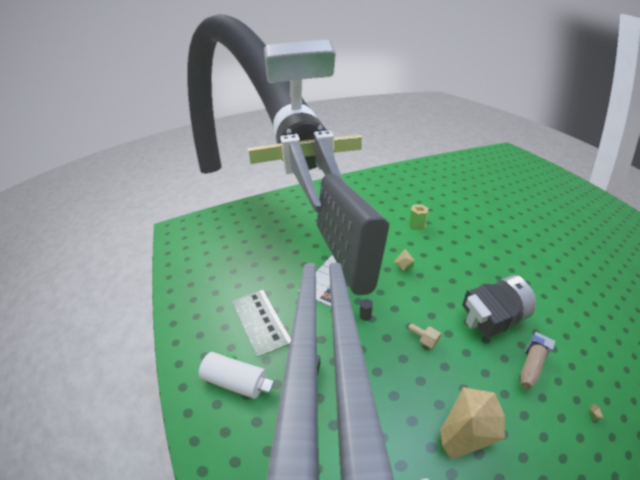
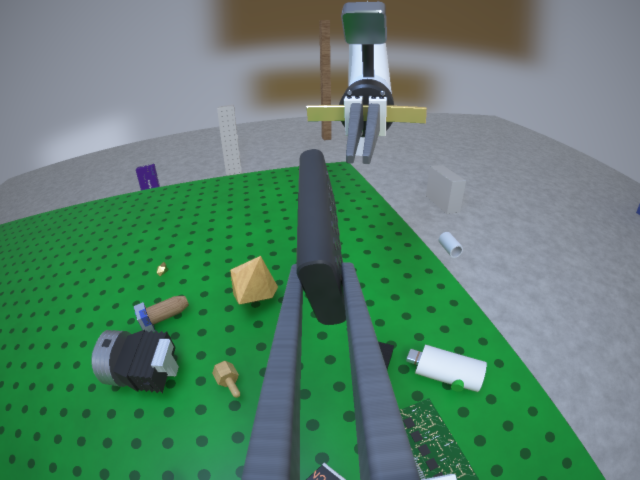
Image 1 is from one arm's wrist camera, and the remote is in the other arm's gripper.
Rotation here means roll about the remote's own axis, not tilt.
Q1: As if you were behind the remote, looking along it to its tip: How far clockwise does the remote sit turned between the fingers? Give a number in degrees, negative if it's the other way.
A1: -12
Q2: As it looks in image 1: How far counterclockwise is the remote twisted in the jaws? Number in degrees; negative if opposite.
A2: -12
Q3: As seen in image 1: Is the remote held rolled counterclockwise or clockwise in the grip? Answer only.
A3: Clockwise
